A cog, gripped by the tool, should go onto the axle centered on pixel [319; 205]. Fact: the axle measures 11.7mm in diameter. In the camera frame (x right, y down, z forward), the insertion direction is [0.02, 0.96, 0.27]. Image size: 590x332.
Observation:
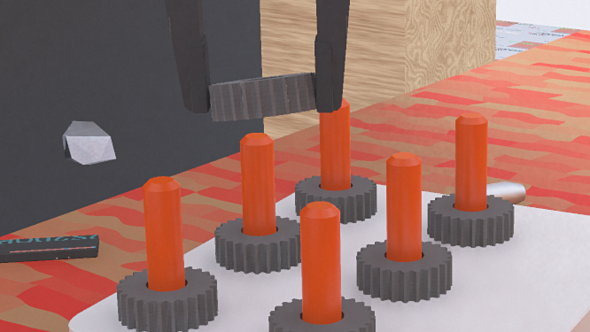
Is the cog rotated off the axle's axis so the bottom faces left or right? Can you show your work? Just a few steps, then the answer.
Bottom at [265, 114]
10 mm back along its center line: [261, 80]
If it were straight, that would be at [264, 81]
The difference has a component of 3.2 px left
At about 3.4 px/mm, that's 3.2 / 3.4 = 0.9 mm
Its tail end leans asin(0.9 / 10) = 5° that way, so its bottom points right
Final answer: Right
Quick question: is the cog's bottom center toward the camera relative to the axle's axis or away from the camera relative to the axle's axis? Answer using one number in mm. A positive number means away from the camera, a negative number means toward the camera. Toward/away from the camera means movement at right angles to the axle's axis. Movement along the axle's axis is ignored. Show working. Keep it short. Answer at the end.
Bottom at [265, 114], axle at [319, 205]
Gap along the axis ≈ 24.2 mm
Pushed straight on, it lands at [268, 192]
Its miss has a component of 14.7 px away from the camera
Scale that way ≈ 1.07 px/mm
Offset = 14.7 / 1.07 = 13.7 mm
Final answer: +13.7
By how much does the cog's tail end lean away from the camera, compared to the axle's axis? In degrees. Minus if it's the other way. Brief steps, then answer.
If it were straight, the cog would be seen about 75° from end-on
It's seen about 87° from end-on
Its tail end leans 87 - 75 = 12° away from the camera, so its bottom points toward the camera
Final answer: +12
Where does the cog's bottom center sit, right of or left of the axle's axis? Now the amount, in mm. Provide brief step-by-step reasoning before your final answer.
Bottom at [265, 114], axle at [319, 205]
Gap along the axis ≈ 24.2 mm
Pushed straight on, it lands at [268, 192]
Its miss has a component of 51.1 px left
Scale that way ≈ 3.38 px/mm
Offset = 51.1 / 3.38 = 15.1 mm
Final answer: 15.1 mm left
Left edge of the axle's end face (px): [306, 205]
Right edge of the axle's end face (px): [332, 205]
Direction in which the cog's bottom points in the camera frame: [0.12, 0.99, 0.08]
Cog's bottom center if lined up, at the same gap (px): [318, 125]
